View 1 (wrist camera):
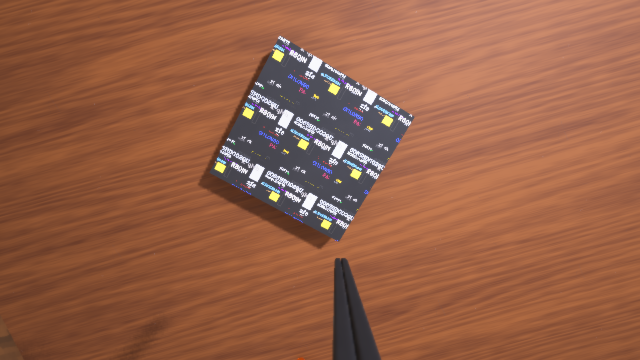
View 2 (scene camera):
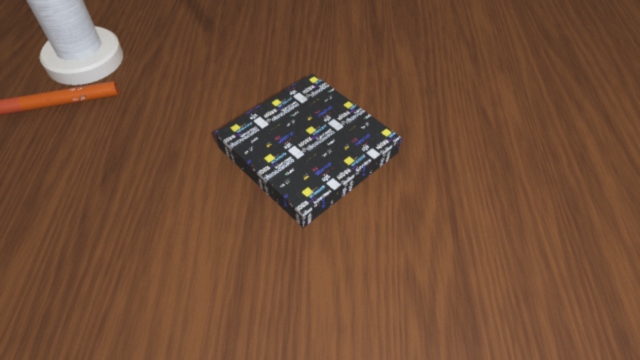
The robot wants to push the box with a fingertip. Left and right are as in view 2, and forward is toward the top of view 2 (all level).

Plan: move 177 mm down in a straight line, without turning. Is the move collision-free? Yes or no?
No
